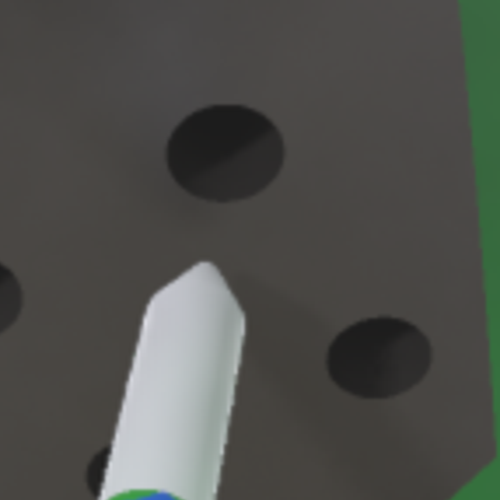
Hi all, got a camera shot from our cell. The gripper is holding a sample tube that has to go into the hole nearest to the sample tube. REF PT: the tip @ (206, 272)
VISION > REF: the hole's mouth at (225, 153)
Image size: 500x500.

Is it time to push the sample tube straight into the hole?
Not yet. Tilt the sample tube's rear end 9 deg to the right and 3 deg away from the viewer, pivoting on its tip. Shift the sample tube 3.6 mm to the right and 12.5 mm toward the viewer. Then guide it straight in.
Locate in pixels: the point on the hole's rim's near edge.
(220, 104)
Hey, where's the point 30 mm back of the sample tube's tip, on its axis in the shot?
(172, 428)
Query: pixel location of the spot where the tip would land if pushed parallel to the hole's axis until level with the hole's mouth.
(203, 240)
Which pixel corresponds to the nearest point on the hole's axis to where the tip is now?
(228, 184)
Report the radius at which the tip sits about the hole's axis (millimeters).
13.1 mm
